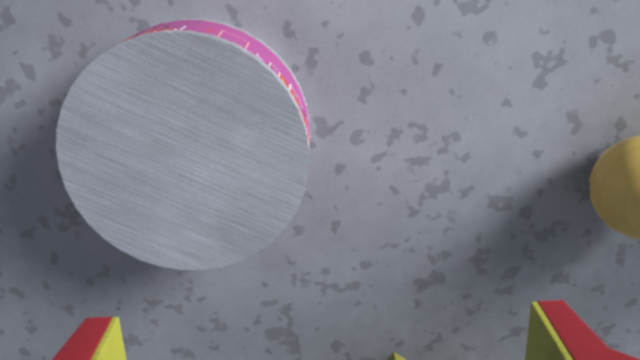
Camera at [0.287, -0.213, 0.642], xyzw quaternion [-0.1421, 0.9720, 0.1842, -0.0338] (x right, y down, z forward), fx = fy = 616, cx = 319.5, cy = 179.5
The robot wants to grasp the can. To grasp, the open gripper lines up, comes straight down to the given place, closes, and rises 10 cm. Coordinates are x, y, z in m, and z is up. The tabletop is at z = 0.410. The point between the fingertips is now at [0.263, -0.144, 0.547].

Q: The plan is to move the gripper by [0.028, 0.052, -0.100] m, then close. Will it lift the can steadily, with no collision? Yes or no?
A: No

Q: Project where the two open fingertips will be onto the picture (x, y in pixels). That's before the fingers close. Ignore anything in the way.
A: [100, 281] and [306, 274]

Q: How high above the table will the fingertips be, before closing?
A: 0.038 m
